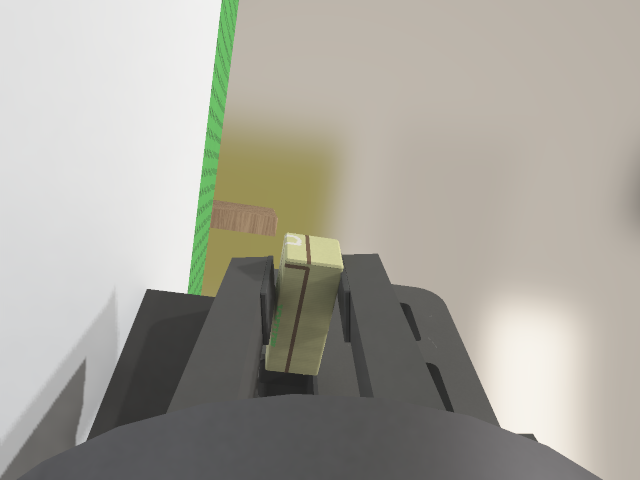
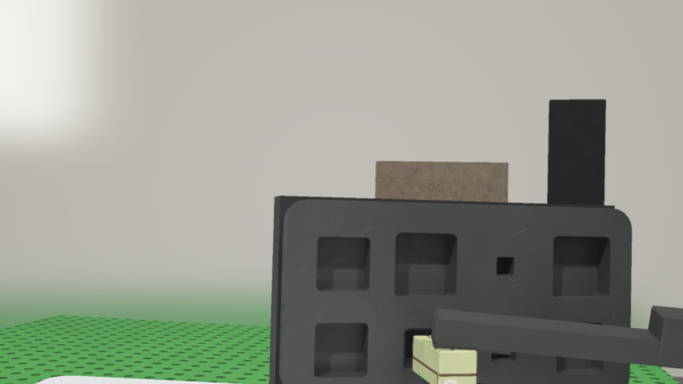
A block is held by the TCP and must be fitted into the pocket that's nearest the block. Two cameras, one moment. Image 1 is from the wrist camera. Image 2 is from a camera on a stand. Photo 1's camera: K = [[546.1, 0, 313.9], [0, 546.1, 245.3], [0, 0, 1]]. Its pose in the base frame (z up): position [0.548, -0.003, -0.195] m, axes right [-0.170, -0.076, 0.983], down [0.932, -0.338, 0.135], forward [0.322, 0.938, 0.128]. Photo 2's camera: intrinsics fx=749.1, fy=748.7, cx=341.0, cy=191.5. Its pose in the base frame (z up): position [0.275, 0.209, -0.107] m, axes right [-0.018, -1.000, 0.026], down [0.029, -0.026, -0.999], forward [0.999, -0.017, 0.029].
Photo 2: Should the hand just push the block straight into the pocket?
Yes. It's lined up and straight, so guide it straight in.
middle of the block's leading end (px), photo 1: (290, 356)
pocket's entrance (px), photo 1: (286, 377)
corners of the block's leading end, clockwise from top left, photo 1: (268, 338), (313, 344), (315, 375), (266, 370)
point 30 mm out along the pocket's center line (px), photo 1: (301, 306)
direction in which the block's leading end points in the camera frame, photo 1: [-0.18, 0.86, 0.47]
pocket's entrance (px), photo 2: (424, 349)
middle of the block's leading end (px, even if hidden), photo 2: (429, 353)
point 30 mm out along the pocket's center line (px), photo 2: (442, 361)
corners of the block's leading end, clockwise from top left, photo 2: (414, 336), (445, 336), (444, 369), (413, 369)
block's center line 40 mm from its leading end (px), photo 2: (456, 370)
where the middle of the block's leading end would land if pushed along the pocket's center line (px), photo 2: (424, 349)
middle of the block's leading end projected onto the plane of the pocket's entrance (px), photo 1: (286, 377)
